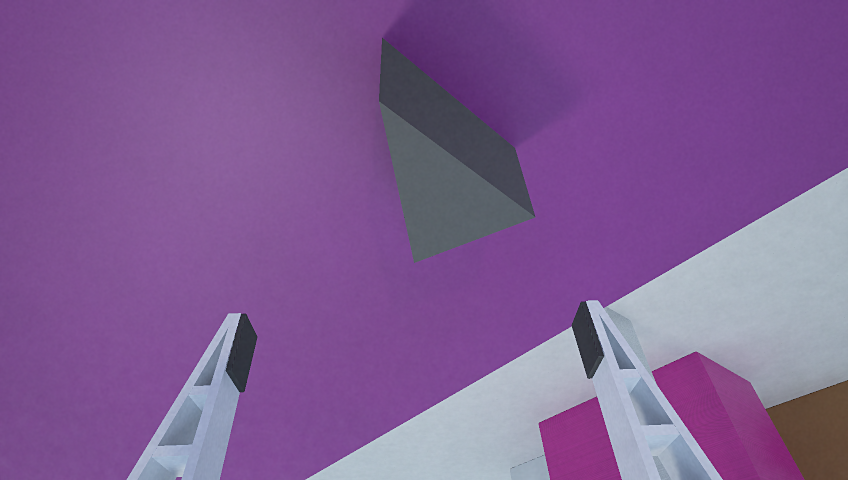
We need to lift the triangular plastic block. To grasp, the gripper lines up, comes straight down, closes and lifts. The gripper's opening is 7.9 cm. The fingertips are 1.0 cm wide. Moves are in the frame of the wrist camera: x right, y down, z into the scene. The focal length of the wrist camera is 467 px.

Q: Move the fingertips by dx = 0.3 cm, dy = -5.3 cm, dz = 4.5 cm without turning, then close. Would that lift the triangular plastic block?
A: Yes.

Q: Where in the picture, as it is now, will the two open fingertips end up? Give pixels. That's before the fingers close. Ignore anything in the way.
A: (308, 144) and (540, 137)
